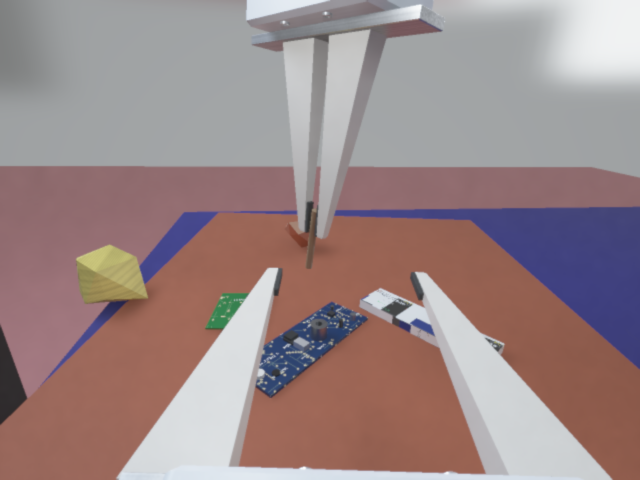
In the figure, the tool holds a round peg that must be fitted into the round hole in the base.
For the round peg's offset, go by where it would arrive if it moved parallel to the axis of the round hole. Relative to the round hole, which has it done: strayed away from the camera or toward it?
away
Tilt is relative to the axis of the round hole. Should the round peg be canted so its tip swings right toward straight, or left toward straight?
Right
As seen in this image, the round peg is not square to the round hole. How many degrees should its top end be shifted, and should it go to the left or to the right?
5.4 degrees, to the left
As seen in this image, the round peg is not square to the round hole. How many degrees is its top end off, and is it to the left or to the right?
5.4 degrees, to the right
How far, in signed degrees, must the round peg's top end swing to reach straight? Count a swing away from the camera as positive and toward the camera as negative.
+11.9°
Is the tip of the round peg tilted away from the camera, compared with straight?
Yes
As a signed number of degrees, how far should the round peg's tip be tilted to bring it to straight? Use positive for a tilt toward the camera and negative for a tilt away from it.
+11.9°
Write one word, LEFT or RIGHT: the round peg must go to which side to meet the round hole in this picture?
RIGHT
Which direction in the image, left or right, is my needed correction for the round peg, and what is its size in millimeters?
Right, 8.3 mm
